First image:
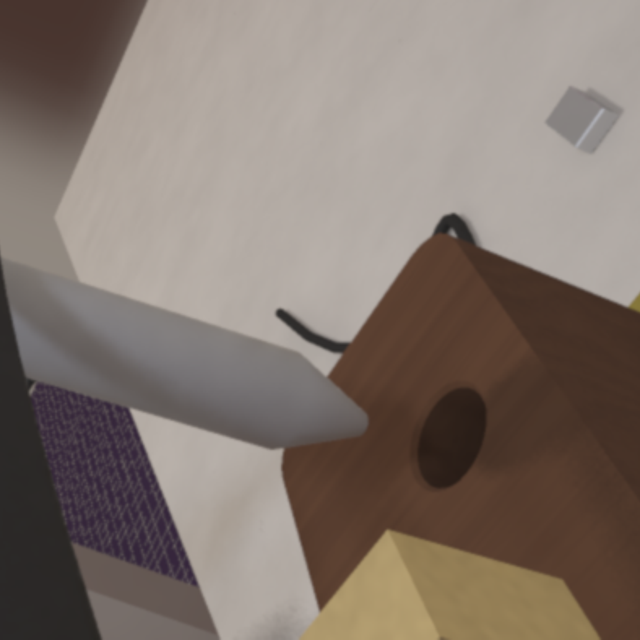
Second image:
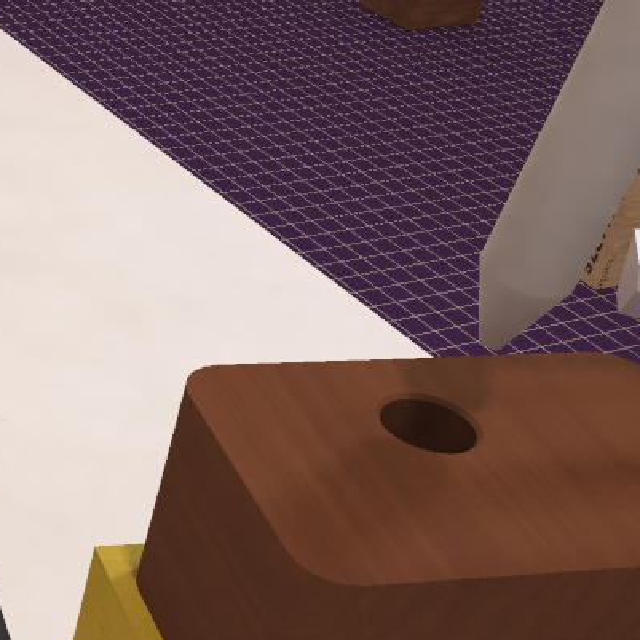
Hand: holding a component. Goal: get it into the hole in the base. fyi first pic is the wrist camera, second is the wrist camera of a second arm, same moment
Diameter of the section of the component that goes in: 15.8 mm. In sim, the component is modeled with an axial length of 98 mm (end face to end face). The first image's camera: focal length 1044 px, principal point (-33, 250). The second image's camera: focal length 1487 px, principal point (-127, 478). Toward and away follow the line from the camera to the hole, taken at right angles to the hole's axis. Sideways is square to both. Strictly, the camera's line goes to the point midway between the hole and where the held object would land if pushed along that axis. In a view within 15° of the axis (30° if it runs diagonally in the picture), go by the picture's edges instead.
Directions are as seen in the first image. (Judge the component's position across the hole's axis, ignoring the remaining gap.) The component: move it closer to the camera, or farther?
Farther
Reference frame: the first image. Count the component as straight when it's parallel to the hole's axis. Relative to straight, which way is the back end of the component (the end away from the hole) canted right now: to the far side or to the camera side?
Camera side
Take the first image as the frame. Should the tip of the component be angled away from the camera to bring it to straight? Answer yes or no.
no
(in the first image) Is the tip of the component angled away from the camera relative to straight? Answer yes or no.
yes
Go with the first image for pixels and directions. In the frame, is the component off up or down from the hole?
down
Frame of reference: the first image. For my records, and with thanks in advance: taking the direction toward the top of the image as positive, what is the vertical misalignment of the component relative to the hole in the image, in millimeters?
-3.2 mm
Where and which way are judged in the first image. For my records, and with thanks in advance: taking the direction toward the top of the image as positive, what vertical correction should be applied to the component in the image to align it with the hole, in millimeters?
+3.2 mm
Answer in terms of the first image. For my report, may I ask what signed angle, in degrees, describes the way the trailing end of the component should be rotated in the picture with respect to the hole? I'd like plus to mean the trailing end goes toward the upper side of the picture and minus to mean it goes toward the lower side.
+3.3°
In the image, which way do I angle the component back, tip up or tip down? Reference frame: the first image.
Tip down
